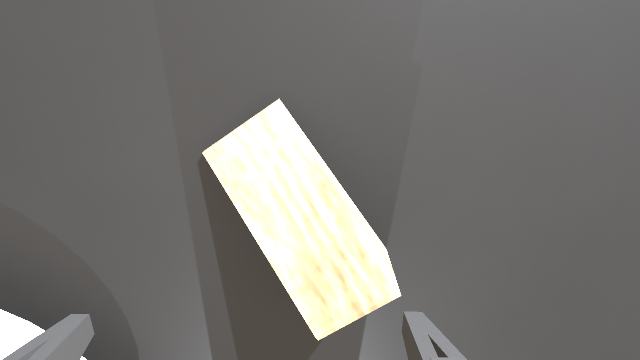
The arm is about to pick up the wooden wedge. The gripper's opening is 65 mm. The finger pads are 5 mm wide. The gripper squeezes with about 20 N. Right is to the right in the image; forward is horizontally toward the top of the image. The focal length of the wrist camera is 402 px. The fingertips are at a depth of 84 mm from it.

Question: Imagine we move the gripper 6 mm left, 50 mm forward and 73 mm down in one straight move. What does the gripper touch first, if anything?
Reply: Nothing

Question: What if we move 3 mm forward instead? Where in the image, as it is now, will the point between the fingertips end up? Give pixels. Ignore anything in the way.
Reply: (247, 312)

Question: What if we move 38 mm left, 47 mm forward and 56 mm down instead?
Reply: (139, 65)

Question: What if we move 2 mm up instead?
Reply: (246, 329)

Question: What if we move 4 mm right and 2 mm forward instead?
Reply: (264, 314)

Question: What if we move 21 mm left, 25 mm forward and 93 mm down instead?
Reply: (227, 110)

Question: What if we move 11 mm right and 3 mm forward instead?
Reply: (299, 312)
